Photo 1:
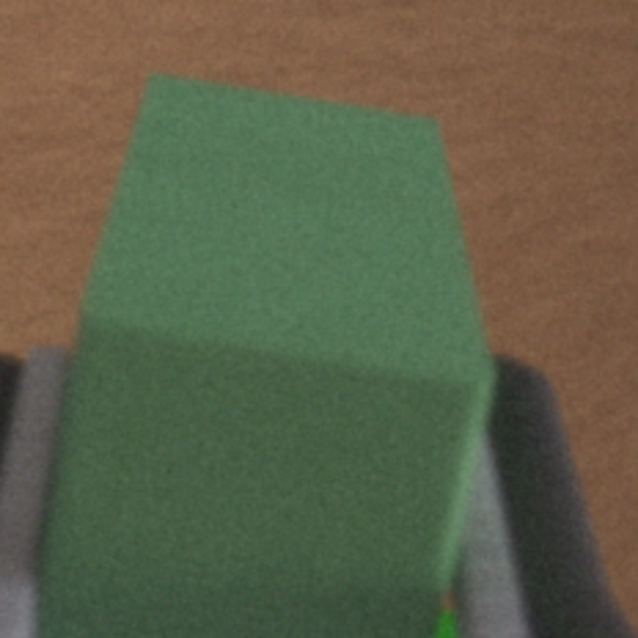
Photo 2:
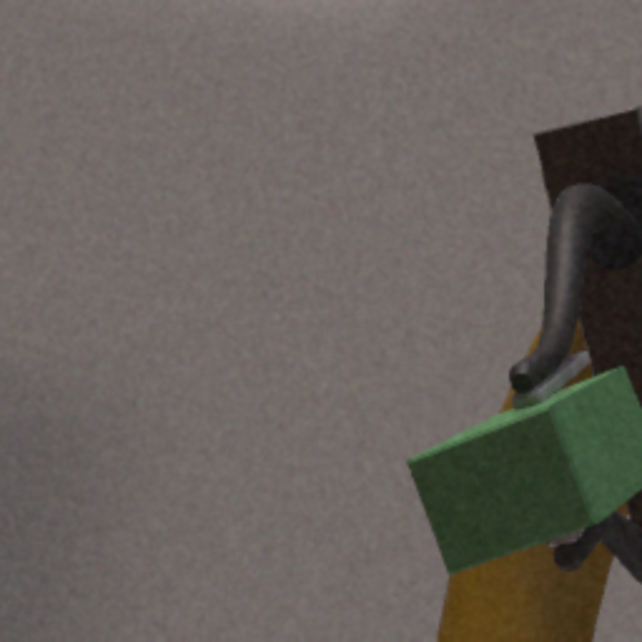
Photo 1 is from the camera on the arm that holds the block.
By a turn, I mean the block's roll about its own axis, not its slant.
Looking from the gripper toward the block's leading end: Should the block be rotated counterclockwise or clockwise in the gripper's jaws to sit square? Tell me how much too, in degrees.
Counterclockwise, 9°

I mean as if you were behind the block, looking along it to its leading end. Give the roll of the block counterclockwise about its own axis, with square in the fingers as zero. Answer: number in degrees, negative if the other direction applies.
-9

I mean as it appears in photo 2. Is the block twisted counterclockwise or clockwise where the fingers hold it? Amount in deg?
Counterclockwise, 9°

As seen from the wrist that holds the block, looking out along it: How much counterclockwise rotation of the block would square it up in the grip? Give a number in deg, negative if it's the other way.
9

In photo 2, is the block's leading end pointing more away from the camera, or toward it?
Toward

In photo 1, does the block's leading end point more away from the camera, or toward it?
Away
